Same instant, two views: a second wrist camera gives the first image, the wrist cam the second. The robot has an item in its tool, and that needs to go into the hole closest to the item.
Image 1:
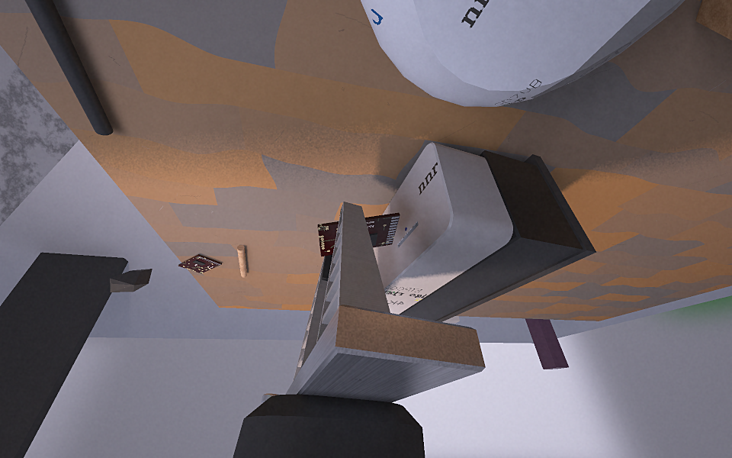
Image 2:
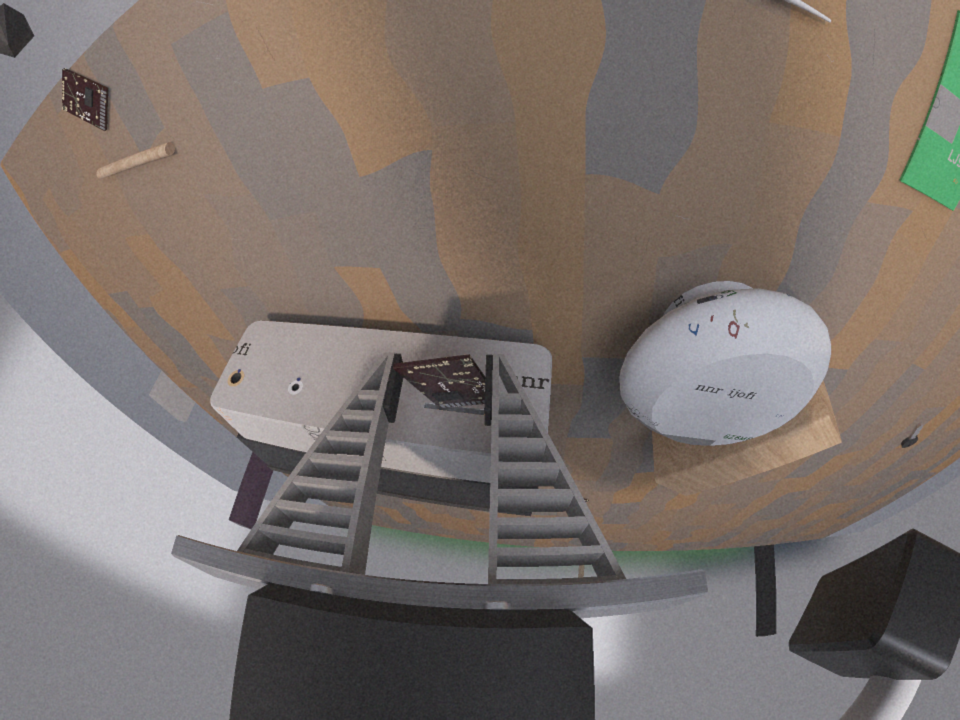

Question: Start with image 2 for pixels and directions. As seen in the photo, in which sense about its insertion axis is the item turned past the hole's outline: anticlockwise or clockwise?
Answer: anticlockwise
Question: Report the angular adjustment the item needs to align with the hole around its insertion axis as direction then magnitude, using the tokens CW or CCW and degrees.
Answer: CW 6
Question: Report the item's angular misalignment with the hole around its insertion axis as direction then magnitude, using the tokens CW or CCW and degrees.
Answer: CCW 6
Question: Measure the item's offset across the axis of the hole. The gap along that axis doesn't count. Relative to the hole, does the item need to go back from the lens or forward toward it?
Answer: Back from the lens, 4.6 mm.
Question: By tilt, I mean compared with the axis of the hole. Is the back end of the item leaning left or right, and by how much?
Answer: Left, 16°
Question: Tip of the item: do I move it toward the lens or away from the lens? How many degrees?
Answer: Toward the lens, 9°
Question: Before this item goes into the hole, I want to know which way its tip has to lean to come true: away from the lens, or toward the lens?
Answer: Toward the lens
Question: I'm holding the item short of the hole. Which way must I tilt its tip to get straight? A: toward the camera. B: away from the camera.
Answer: A
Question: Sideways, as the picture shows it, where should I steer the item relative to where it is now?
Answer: Further left
